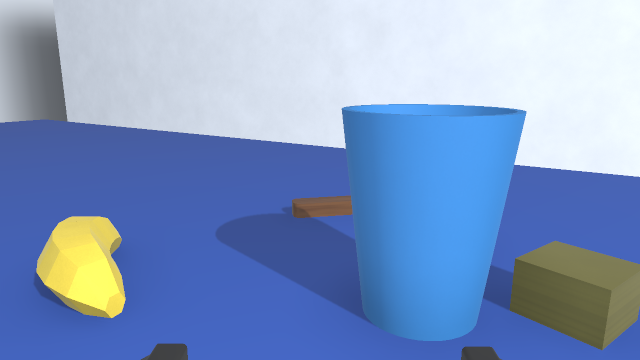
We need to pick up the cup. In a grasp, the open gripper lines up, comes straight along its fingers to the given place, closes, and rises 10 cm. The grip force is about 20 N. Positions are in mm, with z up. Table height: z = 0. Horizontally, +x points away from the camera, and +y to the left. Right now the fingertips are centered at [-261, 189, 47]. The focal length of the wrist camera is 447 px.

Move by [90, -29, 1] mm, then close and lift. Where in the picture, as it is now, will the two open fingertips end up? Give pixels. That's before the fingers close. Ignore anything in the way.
[314, 229] and [463, 230]

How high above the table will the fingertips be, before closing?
49 mm

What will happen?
A finger hits the cup on the way in.
